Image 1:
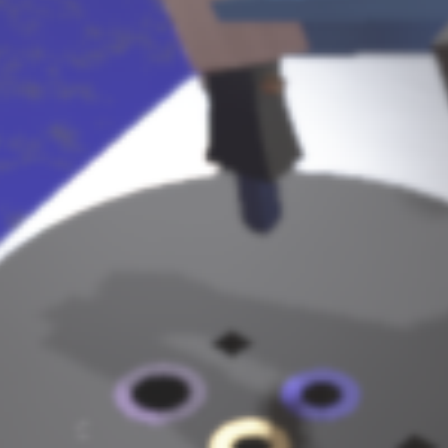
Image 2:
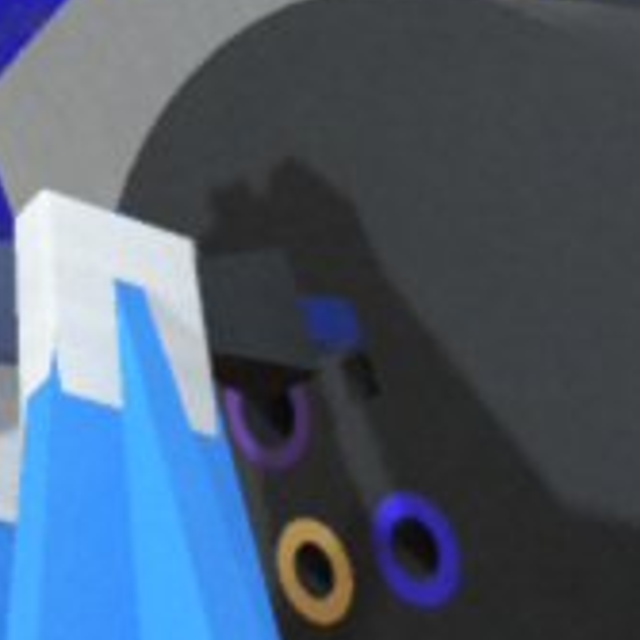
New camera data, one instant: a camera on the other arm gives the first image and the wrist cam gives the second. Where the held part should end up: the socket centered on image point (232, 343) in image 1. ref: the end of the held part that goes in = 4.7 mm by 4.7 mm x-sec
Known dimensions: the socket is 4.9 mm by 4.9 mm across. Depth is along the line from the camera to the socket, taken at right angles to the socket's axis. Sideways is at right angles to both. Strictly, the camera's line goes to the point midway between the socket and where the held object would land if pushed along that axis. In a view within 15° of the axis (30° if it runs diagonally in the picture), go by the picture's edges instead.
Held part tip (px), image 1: [263, 230]
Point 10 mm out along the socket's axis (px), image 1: [229, 292]
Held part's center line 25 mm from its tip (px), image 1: [243, 79]
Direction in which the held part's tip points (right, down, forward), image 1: [0.08, 0.73, 0.68]
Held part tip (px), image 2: [349, 329]
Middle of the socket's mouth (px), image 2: [358, 378]
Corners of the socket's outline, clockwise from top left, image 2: [337, 363], [366, 352], [380, 394], [350, 404]
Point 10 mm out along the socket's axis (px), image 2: [303, 386]
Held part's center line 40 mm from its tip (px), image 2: [64, 306]
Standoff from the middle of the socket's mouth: 13.4 mm
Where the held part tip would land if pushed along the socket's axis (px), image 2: [424, 320]
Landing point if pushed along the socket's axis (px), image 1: [266, 299]
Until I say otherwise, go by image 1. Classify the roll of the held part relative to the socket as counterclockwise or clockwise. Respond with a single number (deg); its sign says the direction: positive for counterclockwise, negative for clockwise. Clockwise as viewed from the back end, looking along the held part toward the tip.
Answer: 5.4
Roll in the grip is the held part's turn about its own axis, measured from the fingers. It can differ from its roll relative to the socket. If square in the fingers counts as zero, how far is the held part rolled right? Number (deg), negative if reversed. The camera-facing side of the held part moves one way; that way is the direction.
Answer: -8.6
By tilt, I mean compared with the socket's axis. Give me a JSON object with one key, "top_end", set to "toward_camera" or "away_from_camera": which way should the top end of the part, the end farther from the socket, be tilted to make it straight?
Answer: {"top_end": "toward_camera"}
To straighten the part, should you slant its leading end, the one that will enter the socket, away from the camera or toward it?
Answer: away
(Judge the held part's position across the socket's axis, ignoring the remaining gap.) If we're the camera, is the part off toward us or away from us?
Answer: away from us
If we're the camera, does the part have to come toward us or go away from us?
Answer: toward us
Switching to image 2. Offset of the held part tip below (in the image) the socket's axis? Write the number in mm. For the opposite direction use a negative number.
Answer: -5.5
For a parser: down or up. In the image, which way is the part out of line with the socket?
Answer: up
